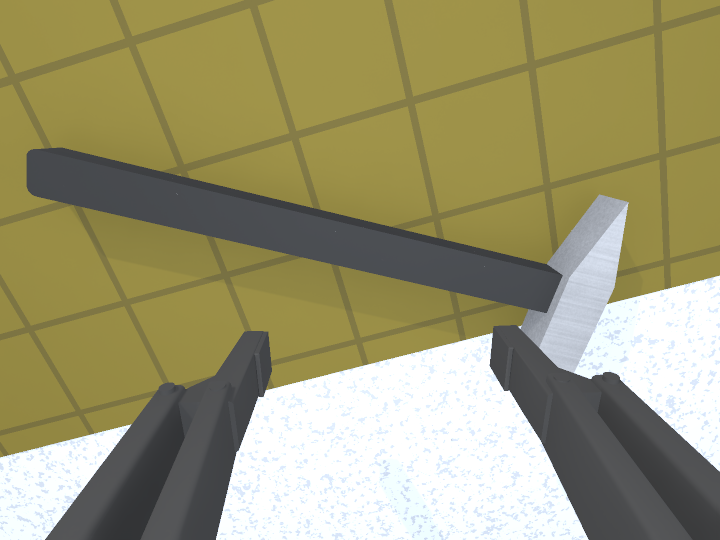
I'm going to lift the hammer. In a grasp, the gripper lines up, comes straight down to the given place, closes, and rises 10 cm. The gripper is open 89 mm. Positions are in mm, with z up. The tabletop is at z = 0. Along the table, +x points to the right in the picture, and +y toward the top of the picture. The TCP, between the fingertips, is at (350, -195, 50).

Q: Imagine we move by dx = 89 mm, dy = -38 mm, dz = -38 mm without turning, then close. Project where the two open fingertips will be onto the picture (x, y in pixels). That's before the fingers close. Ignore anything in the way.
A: (460, 376) and (630, 372)

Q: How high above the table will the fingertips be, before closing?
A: 13 mm

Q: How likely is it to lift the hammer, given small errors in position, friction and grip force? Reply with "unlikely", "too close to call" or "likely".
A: too close to call
